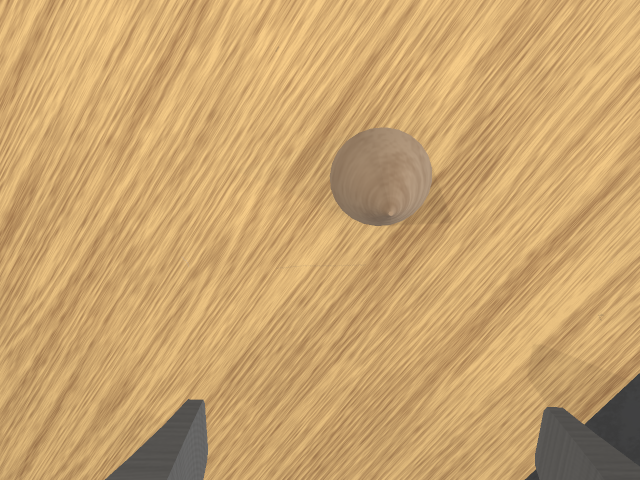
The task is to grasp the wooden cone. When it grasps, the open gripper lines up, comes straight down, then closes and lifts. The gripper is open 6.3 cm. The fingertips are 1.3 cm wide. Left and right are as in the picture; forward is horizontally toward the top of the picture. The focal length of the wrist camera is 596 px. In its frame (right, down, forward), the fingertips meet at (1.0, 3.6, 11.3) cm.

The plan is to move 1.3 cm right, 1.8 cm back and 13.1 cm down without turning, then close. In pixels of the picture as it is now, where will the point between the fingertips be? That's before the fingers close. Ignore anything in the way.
(381, 246)

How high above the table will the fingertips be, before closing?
2.8 cm

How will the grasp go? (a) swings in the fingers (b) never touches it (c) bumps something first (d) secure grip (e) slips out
b
